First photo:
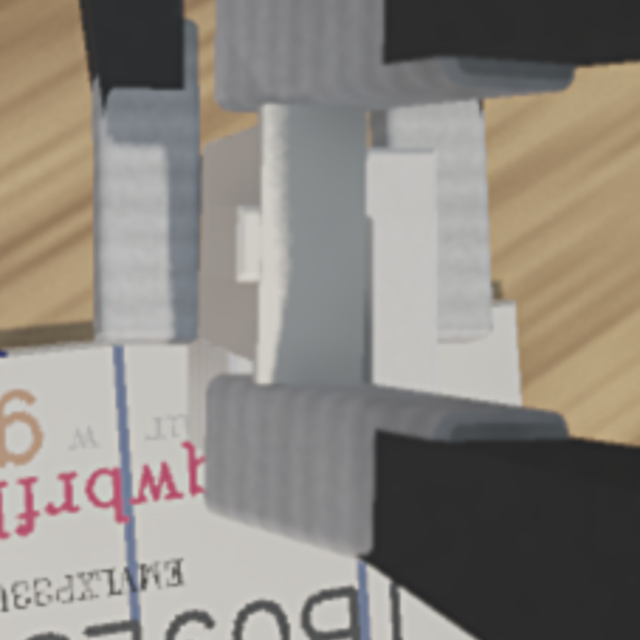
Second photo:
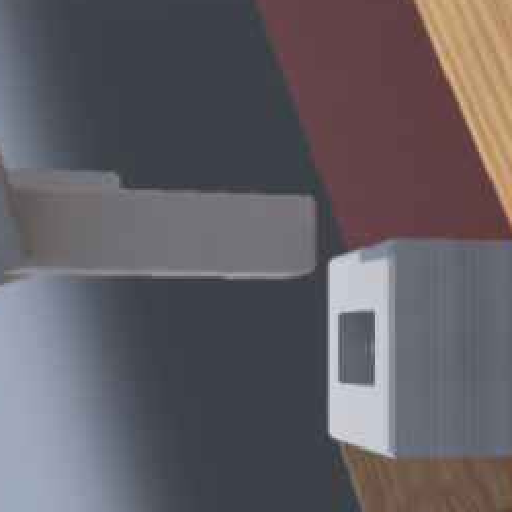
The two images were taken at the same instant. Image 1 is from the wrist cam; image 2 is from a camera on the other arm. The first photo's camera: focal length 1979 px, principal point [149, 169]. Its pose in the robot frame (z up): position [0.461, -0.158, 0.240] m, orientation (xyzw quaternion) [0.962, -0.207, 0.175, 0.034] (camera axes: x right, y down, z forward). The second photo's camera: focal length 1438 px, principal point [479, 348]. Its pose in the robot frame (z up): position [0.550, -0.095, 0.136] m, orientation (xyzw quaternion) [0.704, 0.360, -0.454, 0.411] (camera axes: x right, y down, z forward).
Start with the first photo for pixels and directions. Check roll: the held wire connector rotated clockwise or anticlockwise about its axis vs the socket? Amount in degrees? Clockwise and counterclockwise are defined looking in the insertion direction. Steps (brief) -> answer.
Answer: Across its tip, its midline runs from [235, 342] to [239, 143]
Matched to the socket, that would run from [237, 342] to [237, 143]
So it's rolled about 1° clockwise
Answer: clockwise, 1 degree
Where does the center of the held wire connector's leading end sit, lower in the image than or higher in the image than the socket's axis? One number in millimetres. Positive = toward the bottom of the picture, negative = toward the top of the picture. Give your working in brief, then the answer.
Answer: Tip at [237, 242], socket at [335, 311]
Gap along the axis ≈ 4.8 mm
Pushed straight in, it lands at [227, 242]
Its miss has a component of 68.9 px toward the top of the picture
Scale that way ≈ 14.74 px/mm
Offset = 68.9 / 14.74 = 4.7 mm
Answer: -4.7
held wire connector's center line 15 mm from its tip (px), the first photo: [275, 243]
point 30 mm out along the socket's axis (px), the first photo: [446, 332]
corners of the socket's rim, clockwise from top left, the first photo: [296, 213], [373, 213], [373, 409], [296, 409]
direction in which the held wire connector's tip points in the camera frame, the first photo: [-0.10, 0.03, 0.99]
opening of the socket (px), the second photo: [355, 348]
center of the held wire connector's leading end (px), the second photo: [300, 239]
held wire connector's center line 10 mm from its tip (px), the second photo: [150, 235]
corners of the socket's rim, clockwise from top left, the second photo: [338, 313], [374, 308], [374, 387], [338, 382]
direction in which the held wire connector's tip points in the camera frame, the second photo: [0.96, 0.00, 0.28]
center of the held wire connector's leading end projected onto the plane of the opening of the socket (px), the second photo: [368, 240]
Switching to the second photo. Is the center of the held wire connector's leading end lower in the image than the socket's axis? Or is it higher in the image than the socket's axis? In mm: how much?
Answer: higher, 7.6 mm
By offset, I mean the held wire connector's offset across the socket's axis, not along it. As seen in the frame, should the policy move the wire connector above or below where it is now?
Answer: Below
